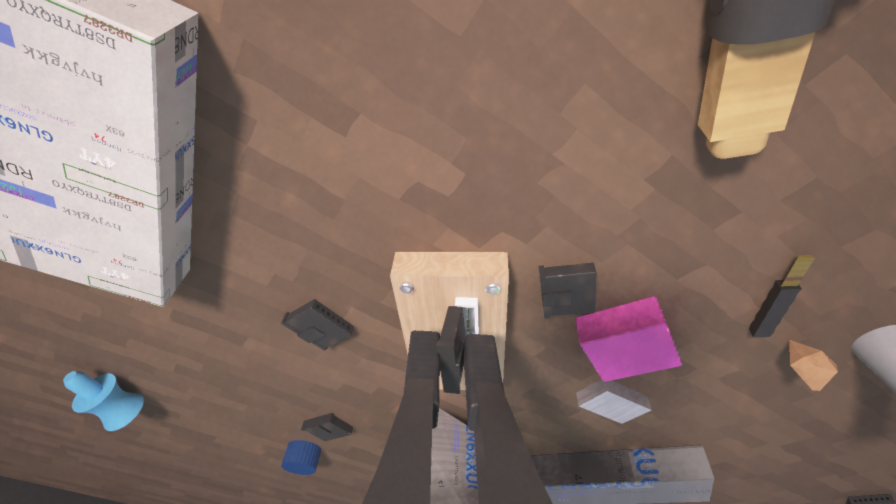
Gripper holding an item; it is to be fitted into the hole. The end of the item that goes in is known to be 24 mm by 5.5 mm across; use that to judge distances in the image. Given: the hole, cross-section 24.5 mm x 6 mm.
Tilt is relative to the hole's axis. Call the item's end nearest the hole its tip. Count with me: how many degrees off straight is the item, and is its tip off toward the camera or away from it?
7 degrees, away from the camera.
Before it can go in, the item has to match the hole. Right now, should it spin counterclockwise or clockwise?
clockwise
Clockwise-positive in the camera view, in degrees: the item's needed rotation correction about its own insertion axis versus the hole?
3°
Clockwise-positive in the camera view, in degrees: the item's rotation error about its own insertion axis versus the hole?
-3°
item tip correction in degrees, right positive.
-7
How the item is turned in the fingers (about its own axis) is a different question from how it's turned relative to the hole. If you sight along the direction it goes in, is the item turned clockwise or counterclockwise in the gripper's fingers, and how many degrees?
Counterclockwise, 11 degrees
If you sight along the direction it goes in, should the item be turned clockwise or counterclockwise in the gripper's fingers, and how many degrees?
Clockwise, 11 degrees
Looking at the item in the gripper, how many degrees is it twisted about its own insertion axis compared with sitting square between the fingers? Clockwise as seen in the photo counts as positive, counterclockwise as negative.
-11°
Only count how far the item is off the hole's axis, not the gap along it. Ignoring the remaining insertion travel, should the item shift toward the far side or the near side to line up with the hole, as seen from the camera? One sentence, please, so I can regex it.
It should shift toward the far side.
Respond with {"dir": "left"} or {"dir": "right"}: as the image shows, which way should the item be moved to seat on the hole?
{"dir": "right"}
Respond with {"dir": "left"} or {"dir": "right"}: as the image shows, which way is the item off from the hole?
{"dir": "left"}
